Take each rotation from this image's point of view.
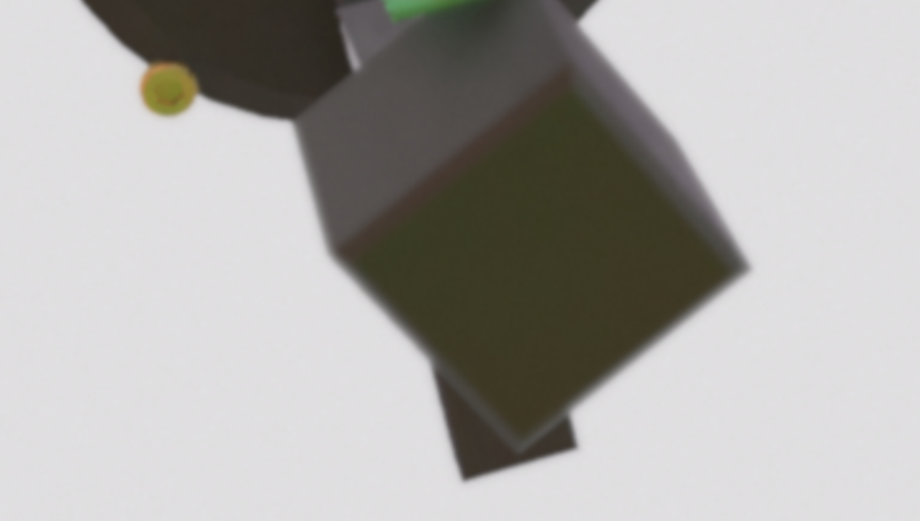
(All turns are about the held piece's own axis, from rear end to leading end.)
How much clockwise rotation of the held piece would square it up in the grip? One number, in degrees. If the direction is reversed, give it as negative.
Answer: 25.8
